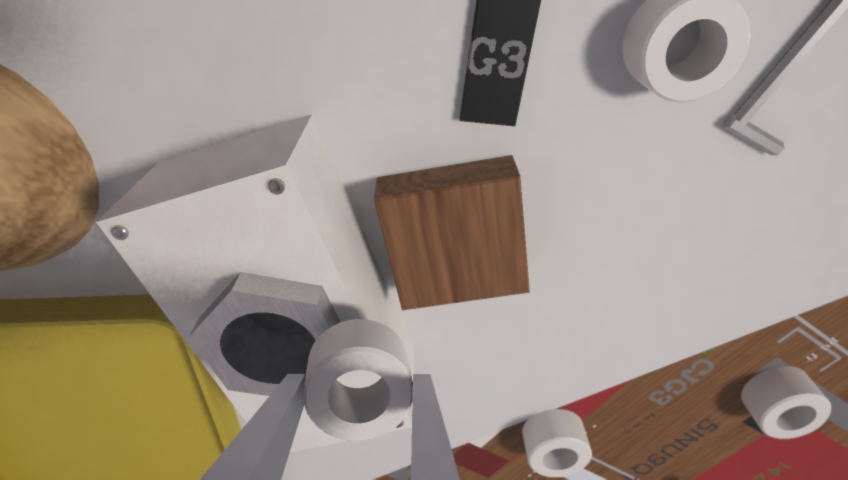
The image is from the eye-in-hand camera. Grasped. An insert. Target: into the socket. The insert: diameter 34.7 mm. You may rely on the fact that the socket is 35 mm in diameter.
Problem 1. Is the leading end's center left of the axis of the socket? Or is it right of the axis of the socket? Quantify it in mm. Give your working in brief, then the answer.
Leading end at (358,363), socket at (269,349)
Gap along the axis ≈ 6.3 mm
Pushed straight in, it lands at (360,351)
Its miss has a component of 88.5 px right
Scale that way ≈ 2.82 px/mm
Offset = 88.5 / 2.82 = 31.4 mm
=> Right, 31.4 mm

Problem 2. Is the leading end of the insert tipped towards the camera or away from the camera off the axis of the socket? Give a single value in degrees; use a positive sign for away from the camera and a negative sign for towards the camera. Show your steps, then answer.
If it were straight, the insert would be seen about 46° from end-on
It's seen about 32° from end-on
Its back end leans 46 - 32 = 14° towards the camera, so its leading end points away from the camera
=> 14

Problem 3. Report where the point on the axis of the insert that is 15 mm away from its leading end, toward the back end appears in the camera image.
(359,388)

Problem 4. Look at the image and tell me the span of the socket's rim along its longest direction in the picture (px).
100 px

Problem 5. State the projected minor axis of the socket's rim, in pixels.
70 px

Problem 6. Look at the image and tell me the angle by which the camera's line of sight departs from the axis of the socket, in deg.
46 deg

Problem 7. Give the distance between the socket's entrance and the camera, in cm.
19.8 cm

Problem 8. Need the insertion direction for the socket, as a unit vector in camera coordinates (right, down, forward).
[-0.01, -0.53, 0.85]

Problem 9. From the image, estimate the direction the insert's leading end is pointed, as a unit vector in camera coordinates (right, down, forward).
[-0.13, -0.31, 0.94]
